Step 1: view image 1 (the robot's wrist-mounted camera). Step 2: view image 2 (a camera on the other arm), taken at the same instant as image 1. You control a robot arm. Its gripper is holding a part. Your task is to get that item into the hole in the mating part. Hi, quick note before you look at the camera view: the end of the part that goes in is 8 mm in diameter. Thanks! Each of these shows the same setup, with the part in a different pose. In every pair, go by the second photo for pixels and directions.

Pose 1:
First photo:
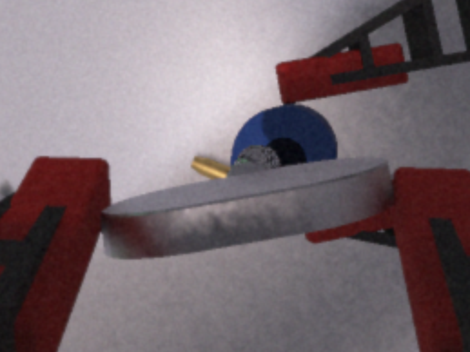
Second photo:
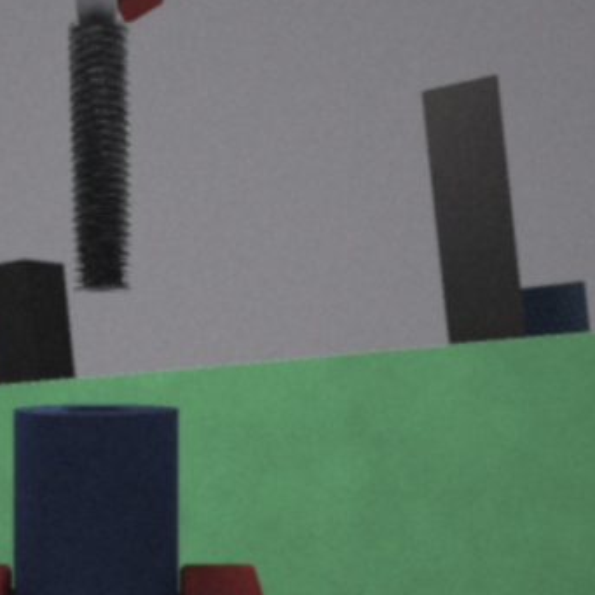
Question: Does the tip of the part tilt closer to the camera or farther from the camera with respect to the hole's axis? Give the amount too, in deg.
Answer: 4° farther
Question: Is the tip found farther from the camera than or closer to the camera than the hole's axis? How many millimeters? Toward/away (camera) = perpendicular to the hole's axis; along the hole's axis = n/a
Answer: 3.4 mm farther
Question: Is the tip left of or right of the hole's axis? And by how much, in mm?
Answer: 0.8 mm right
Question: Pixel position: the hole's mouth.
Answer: (96, 408)
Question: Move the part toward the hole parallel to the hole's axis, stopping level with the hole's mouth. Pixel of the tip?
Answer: (102, 407)

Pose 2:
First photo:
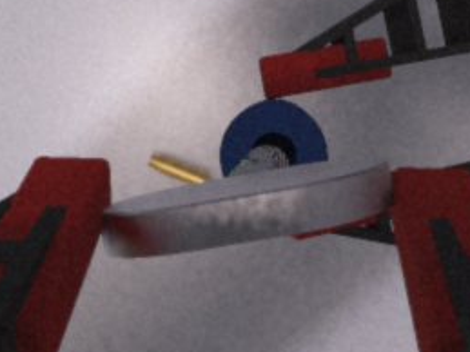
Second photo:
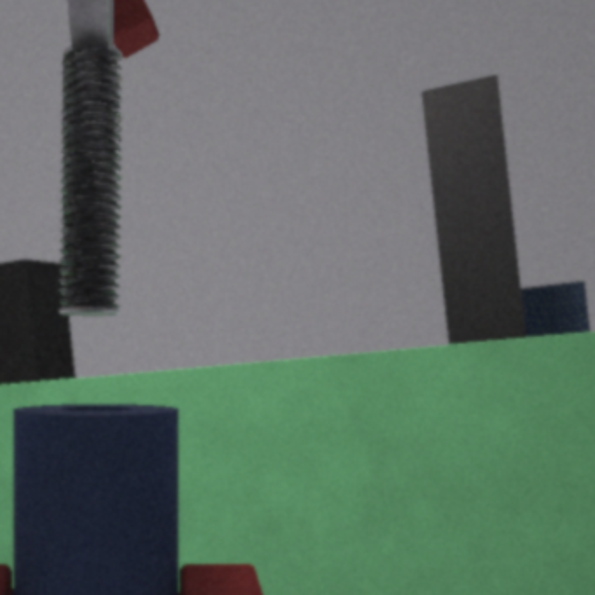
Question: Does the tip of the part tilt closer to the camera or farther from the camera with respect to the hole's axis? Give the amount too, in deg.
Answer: 2° closer
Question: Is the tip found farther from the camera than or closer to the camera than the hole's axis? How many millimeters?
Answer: 1.3 mm farther
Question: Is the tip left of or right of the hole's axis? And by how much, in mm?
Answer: 0.9 mm left
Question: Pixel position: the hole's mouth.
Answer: (96, 408)
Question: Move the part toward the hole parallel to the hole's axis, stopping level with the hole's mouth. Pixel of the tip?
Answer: (89, 408)

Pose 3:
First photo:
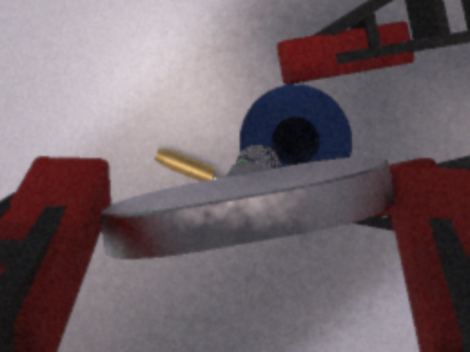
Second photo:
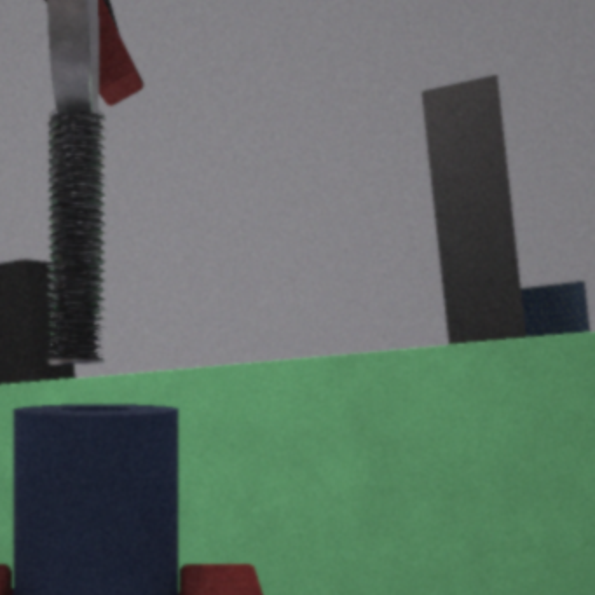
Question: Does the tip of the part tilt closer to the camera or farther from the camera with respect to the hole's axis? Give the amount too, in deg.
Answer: 0°
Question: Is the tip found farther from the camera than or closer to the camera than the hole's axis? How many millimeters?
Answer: 7.5 mm farther
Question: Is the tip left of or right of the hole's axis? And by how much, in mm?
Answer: 2.6 mm left
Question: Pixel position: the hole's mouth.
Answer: (96, 408)
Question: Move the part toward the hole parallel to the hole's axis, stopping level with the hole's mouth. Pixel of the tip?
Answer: (76, 405)

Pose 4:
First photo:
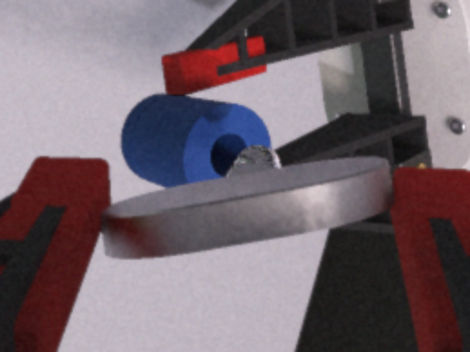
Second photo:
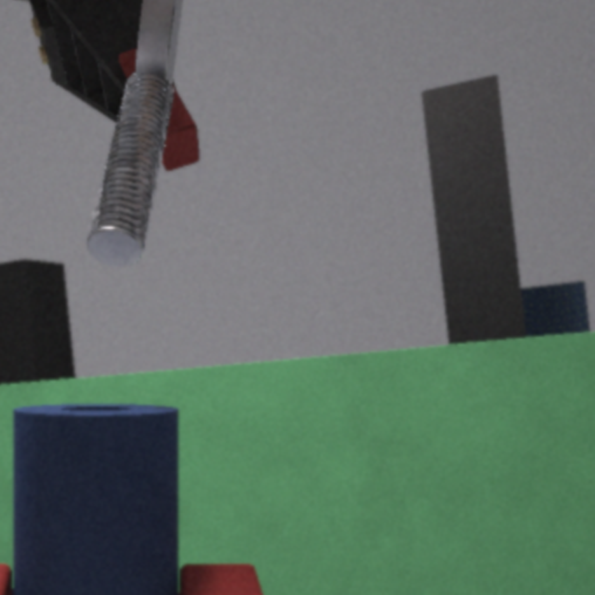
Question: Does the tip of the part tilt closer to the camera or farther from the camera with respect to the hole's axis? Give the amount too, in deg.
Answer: 33° closer
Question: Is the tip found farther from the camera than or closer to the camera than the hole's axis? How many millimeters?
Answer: 6.2 mm farther
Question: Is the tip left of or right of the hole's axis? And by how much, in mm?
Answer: 2.3 mm right
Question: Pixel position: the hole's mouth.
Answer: (96, 408)
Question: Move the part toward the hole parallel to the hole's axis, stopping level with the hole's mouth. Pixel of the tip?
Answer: (114, 405)

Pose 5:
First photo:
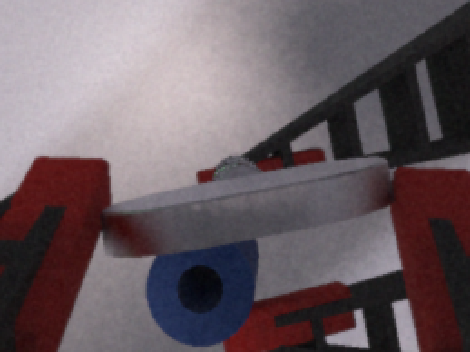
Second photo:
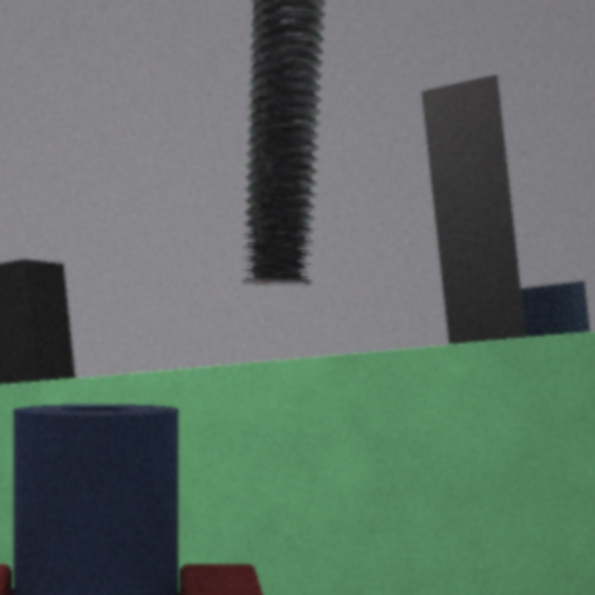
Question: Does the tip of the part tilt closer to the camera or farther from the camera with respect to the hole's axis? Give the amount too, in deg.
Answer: 5° farther
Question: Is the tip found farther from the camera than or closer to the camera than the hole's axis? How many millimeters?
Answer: 9.6 mm closer
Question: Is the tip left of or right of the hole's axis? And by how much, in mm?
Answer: 21.2 mm right
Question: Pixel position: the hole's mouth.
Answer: (96, 408)
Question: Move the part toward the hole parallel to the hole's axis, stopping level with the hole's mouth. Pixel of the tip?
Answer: (276, 415)

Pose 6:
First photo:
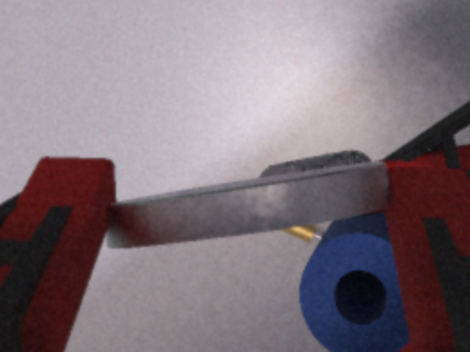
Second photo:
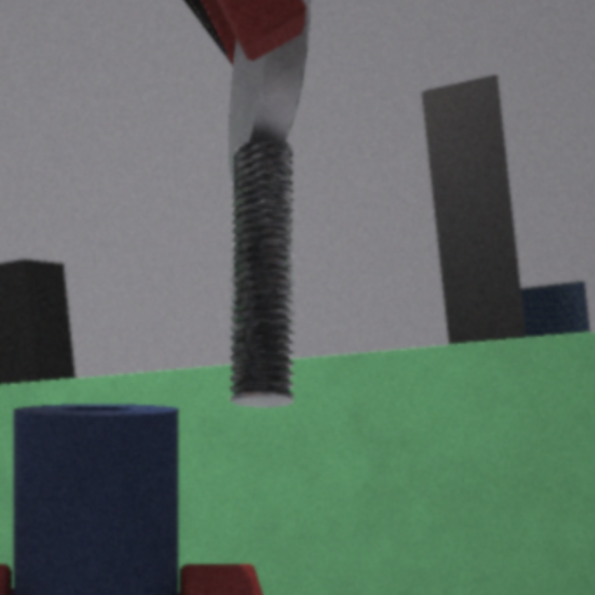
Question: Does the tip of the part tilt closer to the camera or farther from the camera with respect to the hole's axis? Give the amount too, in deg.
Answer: 13° closer
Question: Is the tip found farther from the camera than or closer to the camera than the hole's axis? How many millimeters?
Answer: 1.5 mm closer
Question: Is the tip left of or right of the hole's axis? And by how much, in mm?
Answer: 20.4 mm right
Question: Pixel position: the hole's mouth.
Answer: (96, 408)
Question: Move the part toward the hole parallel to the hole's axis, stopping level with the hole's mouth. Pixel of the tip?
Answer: (261, 410)
